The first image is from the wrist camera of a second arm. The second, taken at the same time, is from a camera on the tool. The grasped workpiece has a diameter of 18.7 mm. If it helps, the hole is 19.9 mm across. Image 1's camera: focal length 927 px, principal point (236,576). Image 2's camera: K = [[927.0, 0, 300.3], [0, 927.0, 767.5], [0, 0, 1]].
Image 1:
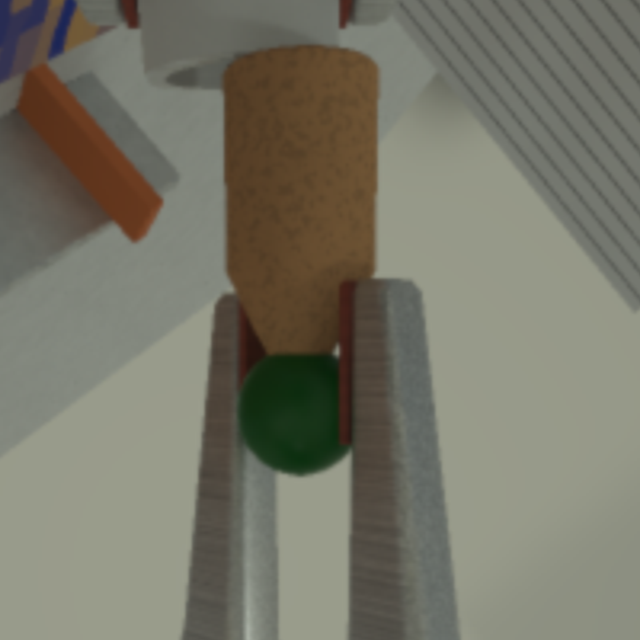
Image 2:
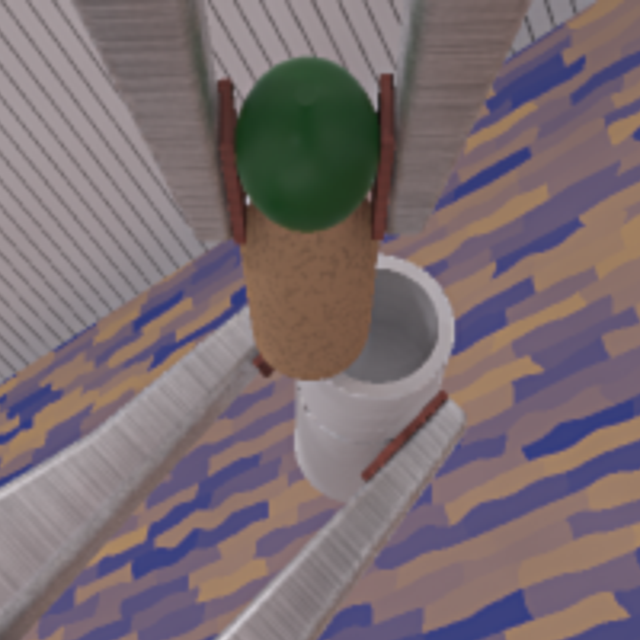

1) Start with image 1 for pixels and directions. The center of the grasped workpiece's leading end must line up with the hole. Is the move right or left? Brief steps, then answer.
Leading end at (300,69), hole at (242,74)
Gap along the axis ≈ 1.2 mm
Pushed straight in, it lands at (299,58)
Its miss has a component of 58.3 px right
Scale that way ≈ 8.08 px/mm
Offset = 58.3 / 8.08 = 7.2 mm
=> Left

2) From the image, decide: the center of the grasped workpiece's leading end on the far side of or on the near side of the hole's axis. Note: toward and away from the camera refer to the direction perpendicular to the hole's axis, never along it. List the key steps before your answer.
Image 1: leading end at (300,69), hole at (242,74)
Image 2: leading end at (310,323), hole at (377,325)
Let g be the gap along the axis, d the offset away from image 1's camera, and s the offset to the right in image 1
s ≈ 7.2 mm
In image 1 it looks -0.1 mm out along the axis: 0.99 g + 0.16 d = -0.1
In image 2 it looks -1.4 mm out along the axis: 0.55 g + 0.69 d + 0.47 s = -1.4
Solving: g = 1.2 mm, d = -7.9 mm
=> Near side

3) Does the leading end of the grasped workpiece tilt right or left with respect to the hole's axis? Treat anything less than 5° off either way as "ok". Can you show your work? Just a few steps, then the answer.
Leading end at (300,69)
30 mm back along its center line: (300,327)
If it were straight, that would be at (311,326)
The difference has a component of 11.2 px left
At about 7.77 px/mm, that's 11.2 / 7.77 = 1.4 mm
Its rear end leans asin(1.4 / 30) = 3° that way, so its leading end points right
=> ok

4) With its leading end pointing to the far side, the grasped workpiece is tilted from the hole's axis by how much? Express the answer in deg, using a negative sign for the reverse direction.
6

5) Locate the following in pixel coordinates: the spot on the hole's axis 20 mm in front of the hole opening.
(252,240)

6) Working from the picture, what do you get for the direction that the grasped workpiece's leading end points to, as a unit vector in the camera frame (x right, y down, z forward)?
[-0.02, -0.97, -0.23]

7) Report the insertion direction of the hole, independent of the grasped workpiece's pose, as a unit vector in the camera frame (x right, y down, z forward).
[-0.07, -0.94, -0.33]

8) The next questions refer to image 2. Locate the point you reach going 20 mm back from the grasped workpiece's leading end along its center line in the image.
(309,251)

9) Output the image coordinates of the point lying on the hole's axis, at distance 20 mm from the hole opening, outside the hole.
(391,238)

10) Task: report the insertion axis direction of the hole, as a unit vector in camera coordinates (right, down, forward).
[-0.02, 0.13, 0.99]

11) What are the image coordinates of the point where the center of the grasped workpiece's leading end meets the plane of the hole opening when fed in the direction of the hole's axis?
(310,328)

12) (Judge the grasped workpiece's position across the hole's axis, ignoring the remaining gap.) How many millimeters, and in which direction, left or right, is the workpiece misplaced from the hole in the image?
10.5 mm, left

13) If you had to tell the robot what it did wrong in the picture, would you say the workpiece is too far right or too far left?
I'd say it's too far left.
